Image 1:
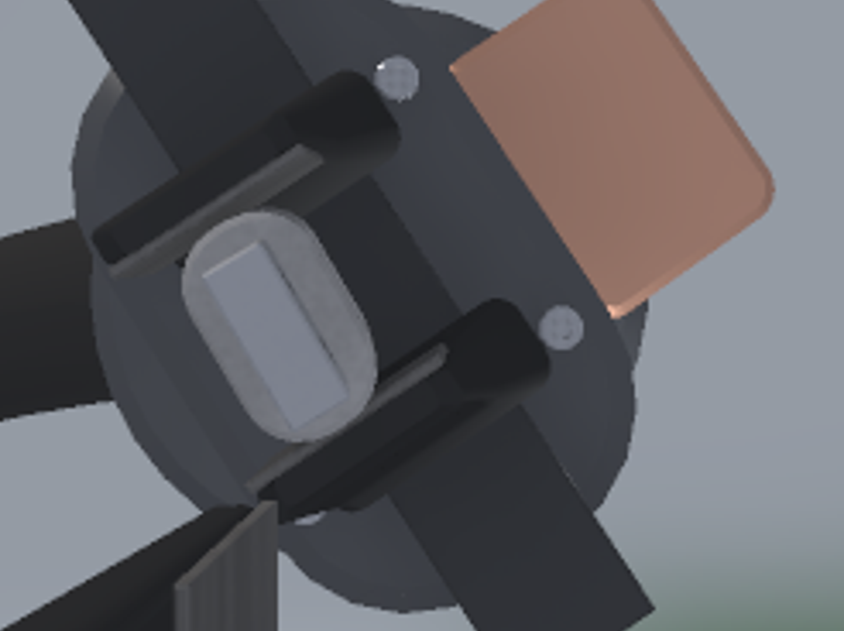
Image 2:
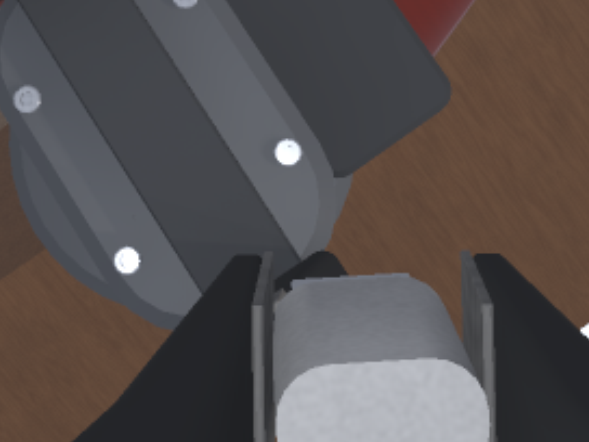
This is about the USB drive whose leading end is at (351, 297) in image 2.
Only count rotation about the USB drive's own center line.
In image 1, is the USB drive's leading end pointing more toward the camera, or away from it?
toward
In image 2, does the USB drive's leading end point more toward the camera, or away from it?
away
